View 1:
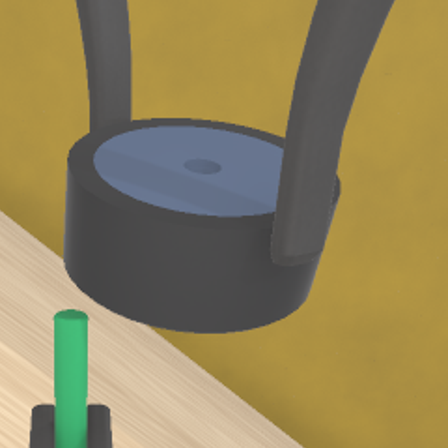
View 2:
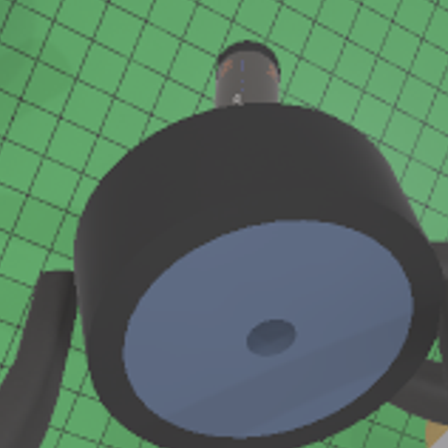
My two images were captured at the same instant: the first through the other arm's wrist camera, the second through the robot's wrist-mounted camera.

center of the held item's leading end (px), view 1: [185, 265]
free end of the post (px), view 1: [70, 314]
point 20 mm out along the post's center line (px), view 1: [70, 195]
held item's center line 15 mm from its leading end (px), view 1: [199, 186]
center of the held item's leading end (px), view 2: [241, 243]
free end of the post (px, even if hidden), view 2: [236, 351]
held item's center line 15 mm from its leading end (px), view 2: [265, 318]
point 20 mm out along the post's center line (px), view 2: [232, 446]
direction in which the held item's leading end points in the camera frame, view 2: [-0.23, -0.66, 0.71]
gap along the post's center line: 5 mm
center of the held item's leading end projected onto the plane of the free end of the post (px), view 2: [242, 221]
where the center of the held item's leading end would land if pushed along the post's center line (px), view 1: [183, 293]
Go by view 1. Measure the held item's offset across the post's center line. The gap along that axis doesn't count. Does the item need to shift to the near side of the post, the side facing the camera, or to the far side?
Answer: near
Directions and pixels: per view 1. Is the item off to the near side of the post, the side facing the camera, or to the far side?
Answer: far
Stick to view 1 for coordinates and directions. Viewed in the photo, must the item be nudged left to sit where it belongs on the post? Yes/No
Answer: Yes
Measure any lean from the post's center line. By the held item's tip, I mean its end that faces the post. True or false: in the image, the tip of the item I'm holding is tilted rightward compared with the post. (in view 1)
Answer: False
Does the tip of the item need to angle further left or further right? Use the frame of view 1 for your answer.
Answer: Further right
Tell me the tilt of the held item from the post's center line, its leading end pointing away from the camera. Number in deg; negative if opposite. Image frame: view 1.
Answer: +13
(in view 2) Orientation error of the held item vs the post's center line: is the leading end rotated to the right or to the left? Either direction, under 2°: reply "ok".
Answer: left
